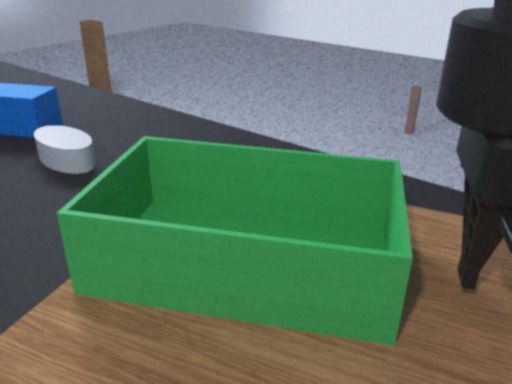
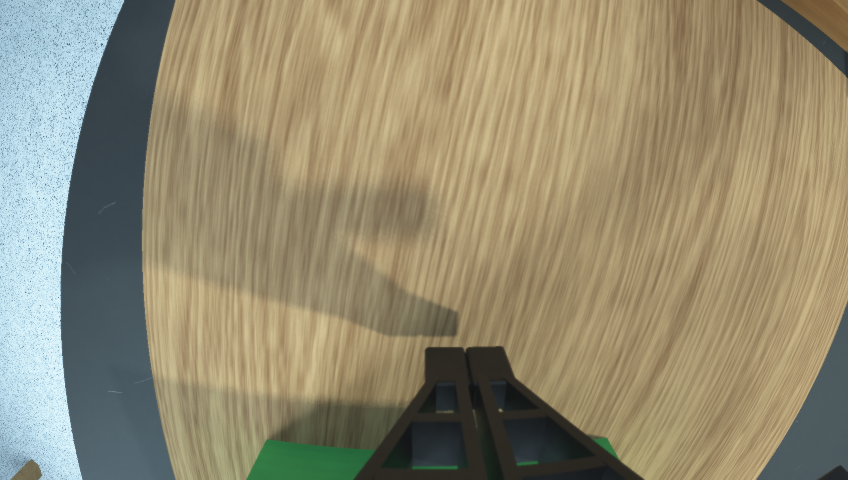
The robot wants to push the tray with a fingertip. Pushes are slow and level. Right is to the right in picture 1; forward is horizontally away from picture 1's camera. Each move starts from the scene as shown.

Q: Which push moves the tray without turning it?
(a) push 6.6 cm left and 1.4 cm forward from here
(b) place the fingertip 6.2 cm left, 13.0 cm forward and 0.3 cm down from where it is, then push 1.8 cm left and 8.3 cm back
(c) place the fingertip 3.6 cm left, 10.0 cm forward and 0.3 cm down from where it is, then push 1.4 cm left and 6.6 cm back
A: (a)
